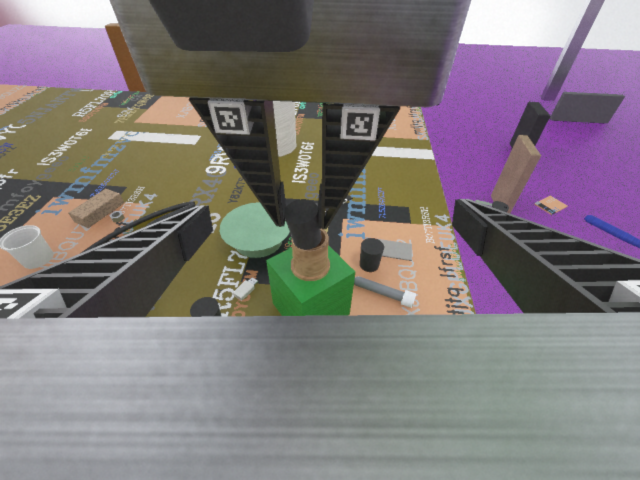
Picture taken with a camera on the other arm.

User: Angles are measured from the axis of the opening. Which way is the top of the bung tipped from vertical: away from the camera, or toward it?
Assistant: toward

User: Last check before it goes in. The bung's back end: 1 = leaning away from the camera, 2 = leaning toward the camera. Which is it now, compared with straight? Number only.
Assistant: 2

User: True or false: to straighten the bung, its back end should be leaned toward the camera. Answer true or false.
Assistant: false

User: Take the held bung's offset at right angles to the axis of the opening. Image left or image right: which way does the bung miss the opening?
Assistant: Image left

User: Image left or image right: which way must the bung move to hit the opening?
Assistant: Image right

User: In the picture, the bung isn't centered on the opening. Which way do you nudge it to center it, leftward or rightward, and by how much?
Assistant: Rightward, 2.0 mm

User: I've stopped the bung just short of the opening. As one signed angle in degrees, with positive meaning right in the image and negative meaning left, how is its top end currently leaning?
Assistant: -8°

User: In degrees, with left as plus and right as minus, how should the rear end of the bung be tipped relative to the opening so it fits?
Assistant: -8°

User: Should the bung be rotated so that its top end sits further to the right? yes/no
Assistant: yes

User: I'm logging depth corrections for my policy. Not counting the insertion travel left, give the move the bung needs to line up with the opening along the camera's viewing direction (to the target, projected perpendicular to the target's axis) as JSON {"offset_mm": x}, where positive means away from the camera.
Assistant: {"offset_mm": 3.2}
